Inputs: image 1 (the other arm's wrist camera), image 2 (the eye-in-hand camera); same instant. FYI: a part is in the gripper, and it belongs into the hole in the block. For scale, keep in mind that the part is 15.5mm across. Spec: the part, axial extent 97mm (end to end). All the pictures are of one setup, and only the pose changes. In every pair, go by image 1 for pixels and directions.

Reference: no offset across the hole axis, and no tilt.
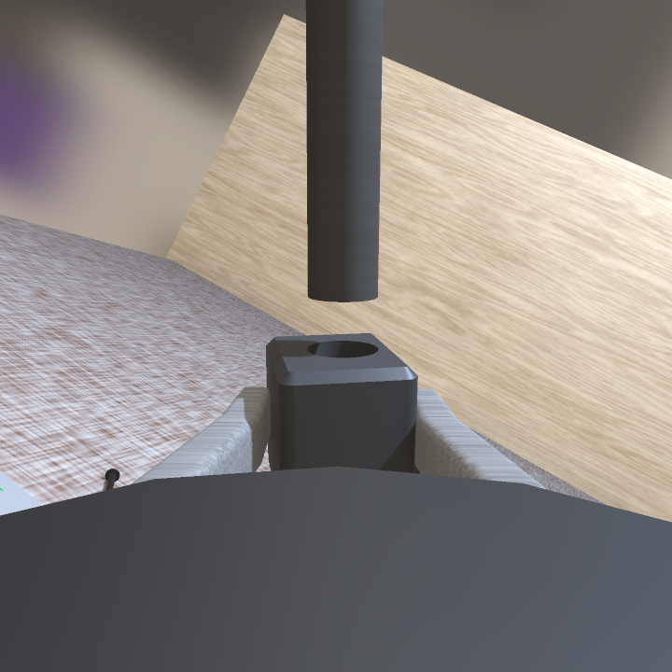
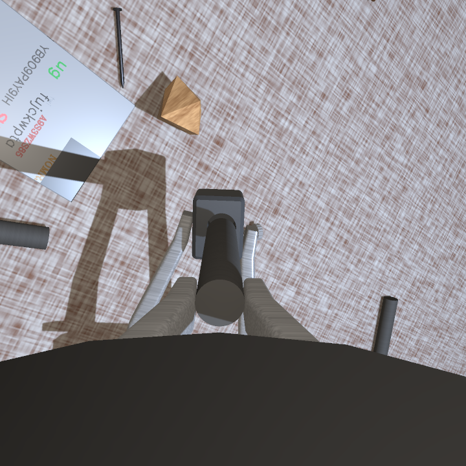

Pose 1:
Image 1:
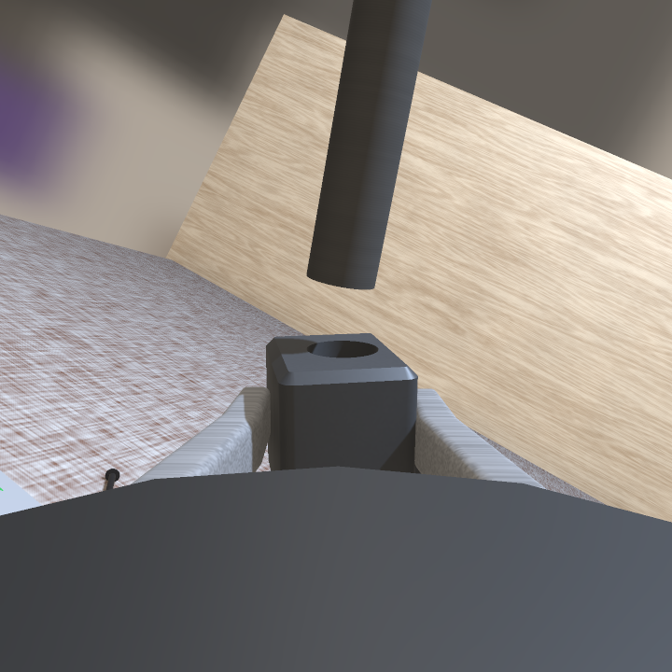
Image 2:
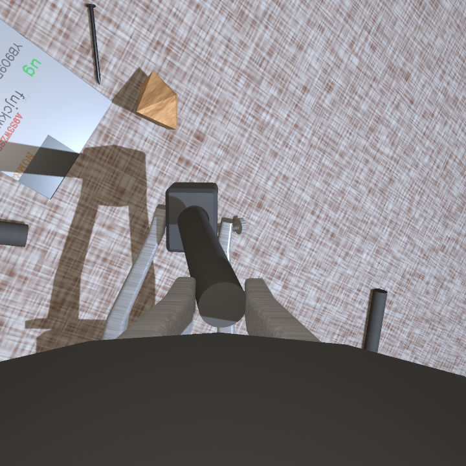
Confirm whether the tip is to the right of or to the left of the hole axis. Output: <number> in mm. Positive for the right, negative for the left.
-0.5
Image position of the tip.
(340, 281)
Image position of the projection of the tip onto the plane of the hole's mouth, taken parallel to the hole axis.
(340, 346)

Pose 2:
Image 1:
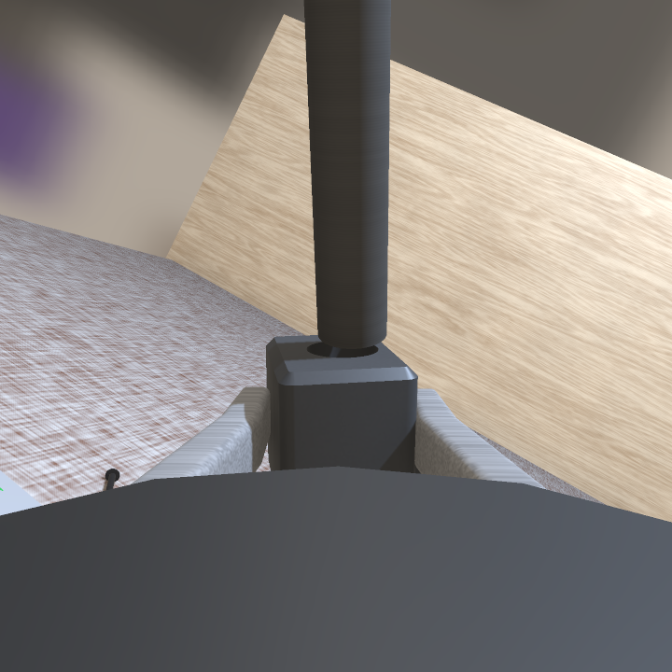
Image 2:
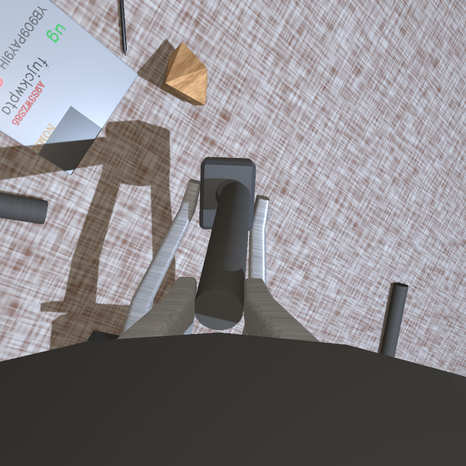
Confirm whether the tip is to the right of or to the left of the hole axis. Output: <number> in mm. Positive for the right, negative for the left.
+2.2
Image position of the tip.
(352, 333)
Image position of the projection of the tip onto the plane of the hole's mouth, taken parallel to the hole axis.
(352, 348)
